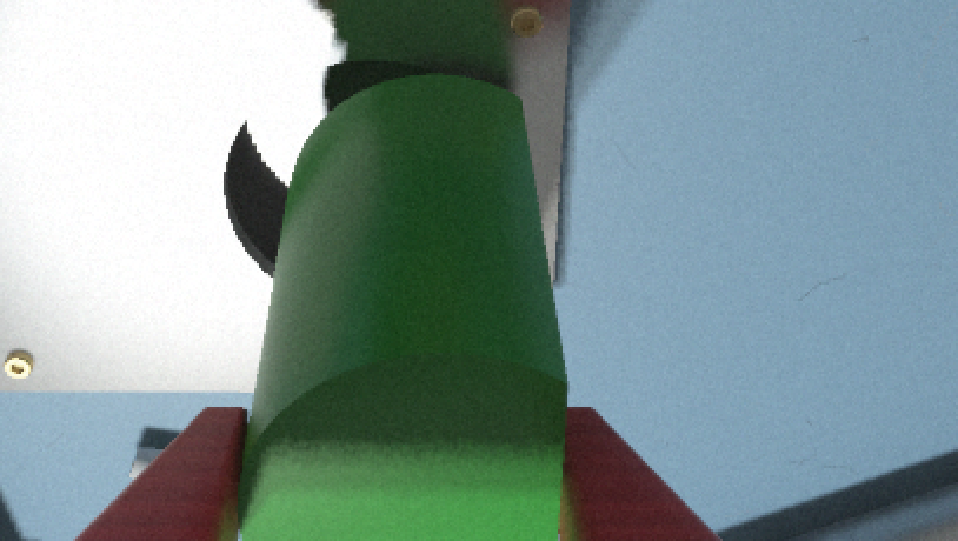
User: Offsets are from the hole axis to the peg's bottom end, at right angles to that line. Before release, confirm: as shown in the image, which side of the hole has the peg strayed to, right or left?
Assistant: Right
